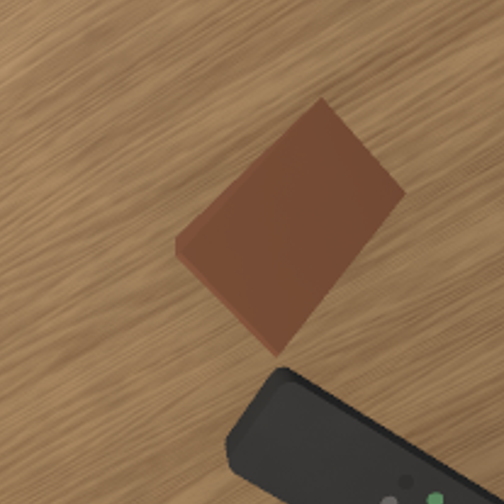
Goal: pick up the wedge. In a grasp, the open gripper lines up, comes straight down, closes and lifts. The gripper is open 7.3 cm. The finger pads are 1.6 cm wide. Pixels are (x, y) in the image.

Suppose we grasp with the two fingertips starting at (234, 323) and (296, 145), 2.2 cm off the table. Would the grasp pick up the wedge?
No
